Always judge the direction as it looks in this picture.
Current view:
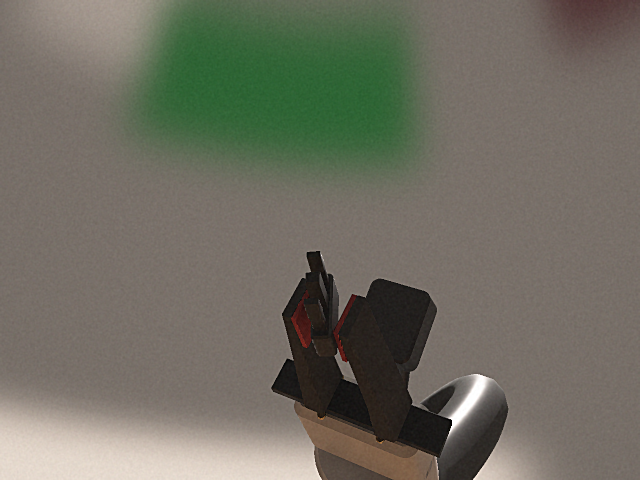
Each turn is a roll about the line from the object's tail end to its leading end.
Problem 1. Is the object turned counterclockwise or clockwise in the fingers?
Counterclockwise

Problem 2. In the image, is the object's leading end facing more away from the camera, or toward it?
Toward

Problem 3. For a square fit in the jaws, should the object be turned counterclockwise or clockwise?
Clockwise
